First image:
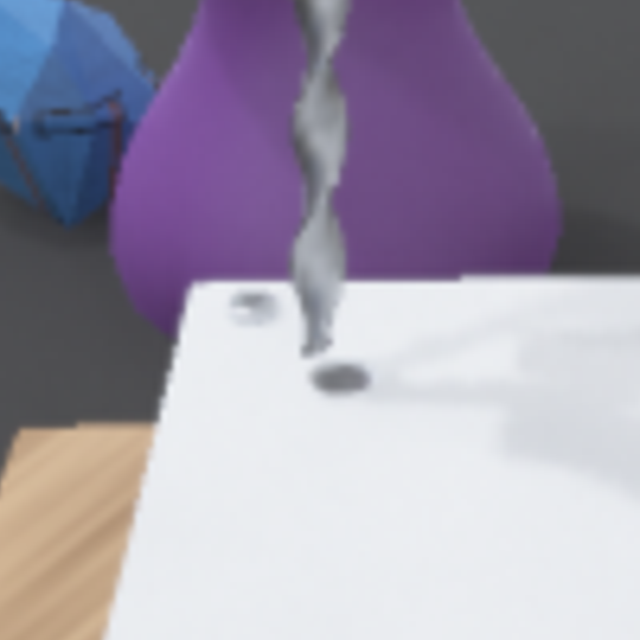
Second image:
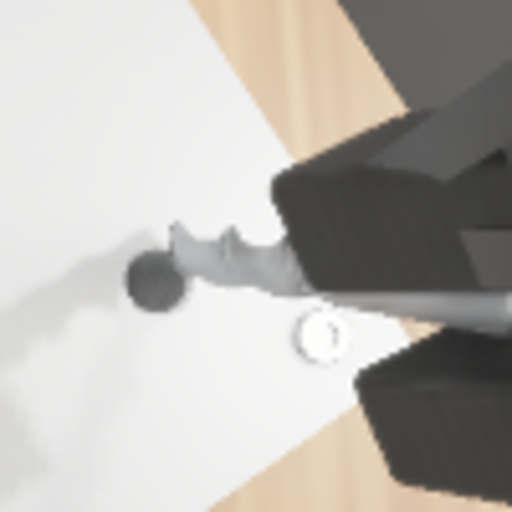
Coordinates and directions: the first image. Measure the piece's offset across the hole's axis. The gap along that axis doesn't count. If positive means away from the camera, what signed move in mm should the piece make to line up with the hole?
+1.0 mm
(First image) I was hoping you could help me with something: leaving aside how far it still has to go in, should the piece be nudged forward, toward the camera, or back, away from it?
back
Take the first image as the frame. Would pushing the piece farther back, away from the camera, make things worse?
No
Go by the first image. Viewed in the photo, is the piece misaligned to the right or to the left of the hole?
Left
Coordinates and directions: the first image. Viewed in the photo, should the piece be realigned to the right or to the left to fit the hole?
Right
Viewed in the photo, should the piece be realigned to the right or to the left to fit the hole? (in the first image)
Right
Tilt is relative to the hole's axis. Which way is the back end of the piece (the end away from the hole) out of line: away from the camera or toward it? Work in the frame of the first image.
Away from the camera
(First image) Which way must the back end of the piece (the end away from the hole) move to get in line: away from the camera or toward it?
Toward it
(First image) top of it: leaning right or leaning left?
right
